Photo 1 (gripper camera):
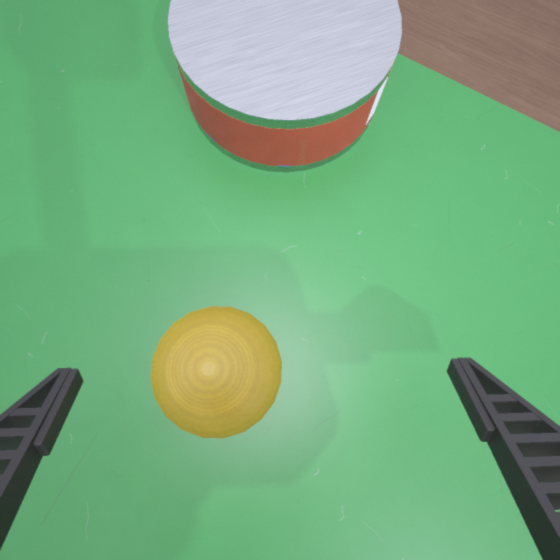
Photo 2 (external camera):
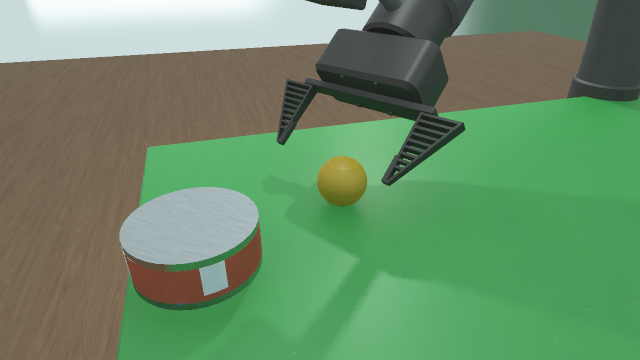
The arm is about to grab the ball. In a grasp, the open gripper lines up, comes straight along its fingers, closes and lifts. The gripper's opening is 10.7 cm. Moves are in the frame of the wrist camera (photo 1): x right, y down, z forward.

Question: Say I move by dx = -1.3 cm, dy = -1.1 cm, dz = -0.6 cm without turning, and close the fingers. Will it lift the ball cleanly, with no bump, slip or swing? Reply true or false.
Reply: false

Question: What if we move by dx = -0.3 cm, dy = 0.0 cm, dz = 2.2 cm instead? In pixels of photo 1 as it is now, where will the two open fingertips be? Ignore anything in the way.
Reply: (105, 358) and (412, 350)
